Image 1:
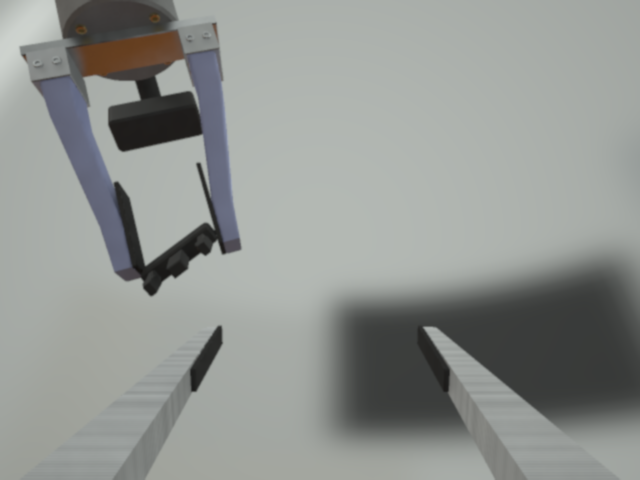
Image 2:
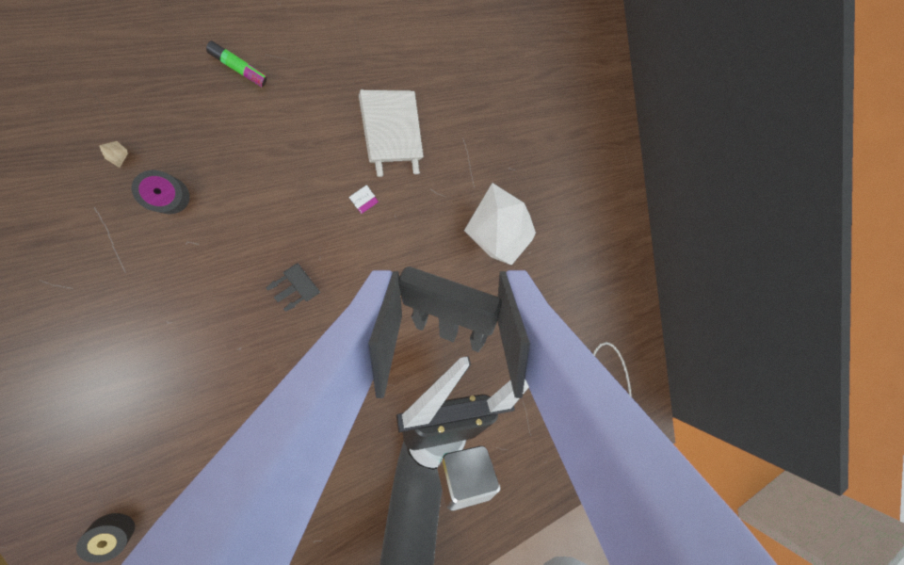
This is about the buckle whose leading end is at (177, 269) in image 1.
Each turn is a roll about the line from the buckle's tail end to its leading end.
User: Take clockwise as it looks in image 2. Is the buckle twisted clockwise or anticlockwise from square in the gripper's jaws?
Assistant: clockwise

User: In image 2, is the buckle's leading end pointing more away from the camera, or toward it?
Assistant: away
